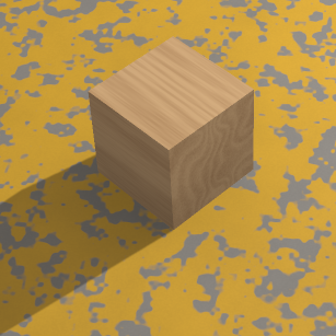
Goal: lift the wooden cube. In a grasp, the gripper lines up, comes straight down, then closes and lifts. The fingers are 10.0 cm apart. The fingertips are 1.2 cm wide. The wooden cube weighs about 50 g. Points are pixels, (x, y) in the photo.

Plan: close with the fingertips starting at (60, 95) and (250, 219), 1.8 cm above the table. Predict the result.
It's held firmly, and lifts cleanly.
